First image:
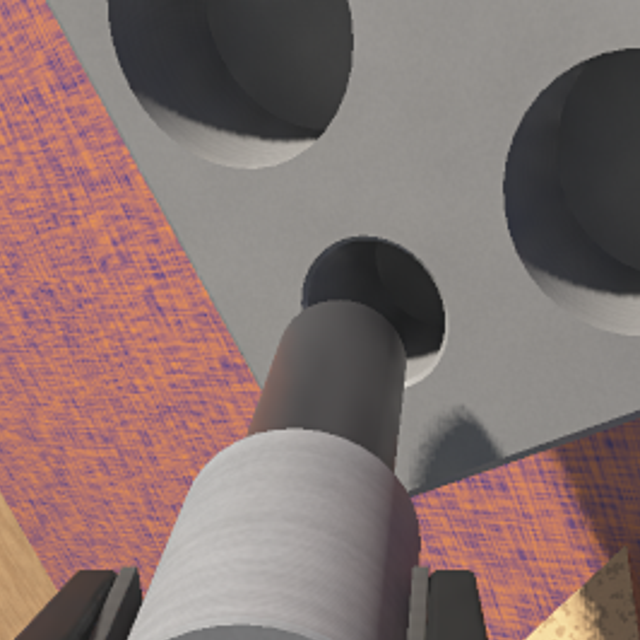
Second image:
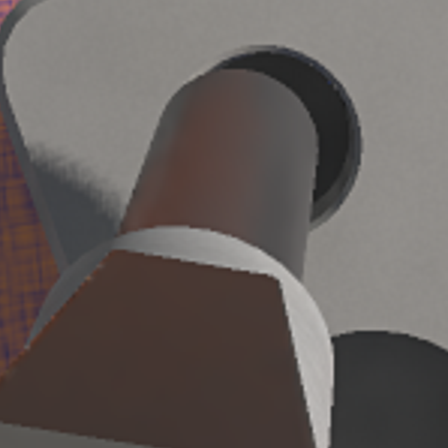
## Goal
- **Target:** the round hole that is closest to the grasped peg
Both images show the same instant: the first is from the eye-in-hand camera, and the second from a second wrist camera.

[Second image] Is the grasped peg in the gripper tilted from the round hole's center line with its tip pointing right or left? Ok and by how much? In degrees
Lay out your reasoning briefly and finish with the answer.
Tip at [237, 147]
30 mm back along its center line: [212, 248]
If it were straight, that would be at [225, 160]
The difference has a component of 15.6 px left
At about 9.41 px/mm, that's 15.6 / 9.41 = 1.7 mm
Its tail end leans asin(1.7 / 30) = 3° that way, so its tip points right
Answer: right, 3 degrees
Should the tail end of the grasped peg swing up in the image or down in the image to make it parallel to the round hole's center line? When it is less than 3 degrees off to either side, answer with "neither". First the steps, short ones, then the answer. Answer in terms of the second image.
Tip at [237, 147]
30 mm back along its center line: [212, 248]
If it were straight, that would be at [225, 160]
The difference has a component of 88.6 px down in the image
At about 9.42 px/mm, that's 88.6 / 9.42 = 9.4 mm
Its tail end leans asin(9.4 / 30) = 18° that way, so its tip points up in the image
Answer: up
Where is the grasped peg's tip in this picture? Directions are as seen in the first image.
[342, 362]
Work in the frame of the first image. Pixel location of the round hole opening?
[373, 315]
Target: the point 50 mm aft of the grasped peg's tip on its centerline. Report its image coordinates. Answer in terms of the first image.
[307, 513]
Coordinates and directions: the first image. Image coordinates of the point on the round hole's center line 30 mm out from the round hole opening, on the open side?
[294, 382]
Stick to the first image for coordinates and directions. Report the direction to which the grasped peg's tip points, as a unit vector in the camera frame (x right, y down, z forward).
[0.00, -0.51, 0.86]
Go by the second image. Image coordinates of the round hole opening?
[264, 144]
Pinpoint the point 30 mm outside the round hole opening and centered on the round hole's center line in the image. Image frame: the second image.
[257, 157]
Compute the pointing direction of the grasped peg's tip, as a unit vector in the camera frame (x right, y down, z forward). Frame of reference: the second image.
[0.00, -0.51, 0.86]
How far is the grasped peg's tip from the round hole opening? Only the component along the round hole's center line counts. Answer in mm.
13.8 mm
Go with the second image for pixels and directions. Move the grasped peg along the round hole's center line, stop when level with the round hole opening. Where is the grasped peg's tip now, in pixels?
[241, 142]
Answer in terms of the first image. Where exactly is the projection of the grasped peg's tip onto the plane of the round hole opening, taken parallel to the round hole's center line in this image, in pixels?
[375, 333]
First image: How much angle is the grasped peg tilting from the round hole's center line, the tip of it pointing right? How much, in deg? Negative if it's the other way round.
-19
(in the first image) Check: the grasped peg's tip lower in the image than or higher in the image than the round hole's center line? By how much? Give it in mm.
lower, 3.0 mm
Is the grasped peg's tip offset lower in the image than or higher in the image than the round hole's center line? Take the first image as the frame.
lower
